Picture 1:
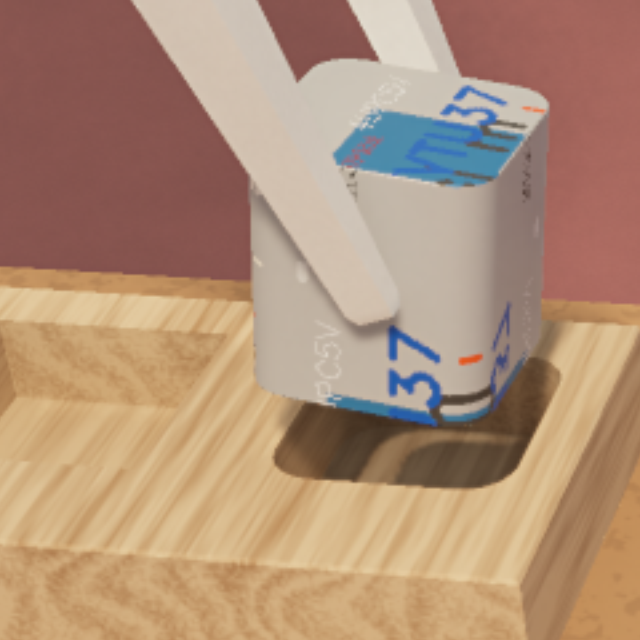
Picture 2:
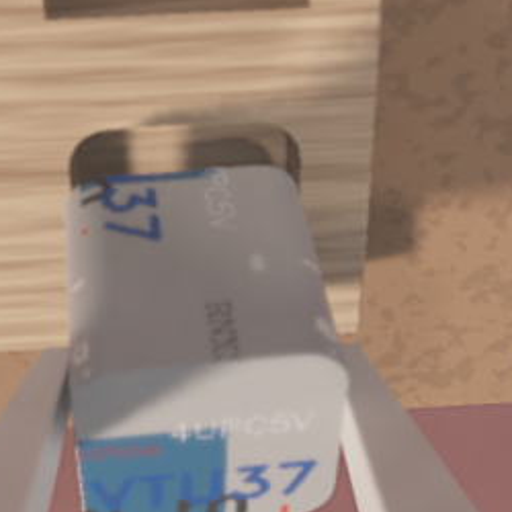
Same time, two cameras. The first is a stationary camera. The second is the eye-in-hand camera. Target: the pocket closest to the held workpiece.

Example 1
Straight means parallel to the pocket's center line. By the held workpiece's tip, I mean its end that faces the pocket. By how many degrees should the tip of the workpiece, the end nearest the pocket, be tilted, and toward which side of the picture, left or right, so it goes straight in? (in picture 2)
4° to the right

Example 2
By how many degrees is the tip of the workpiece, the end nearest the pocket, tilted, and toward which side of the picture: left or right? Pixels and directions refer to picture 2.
4° to the left

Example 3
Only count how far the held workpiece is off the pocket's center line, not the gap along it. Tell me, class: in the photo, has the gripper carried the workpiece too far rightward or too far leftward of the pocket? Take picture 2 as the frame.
It has carried it too far leftward.

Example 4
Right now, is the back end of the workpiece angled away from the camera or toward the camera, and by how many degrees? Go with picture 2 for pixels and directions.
Away from the camera, 7 degrees

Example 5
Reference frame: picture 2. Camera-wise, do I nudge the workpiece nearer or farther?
farther

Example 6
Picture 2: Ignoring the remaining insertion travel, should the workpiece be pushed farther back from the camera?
Yes.
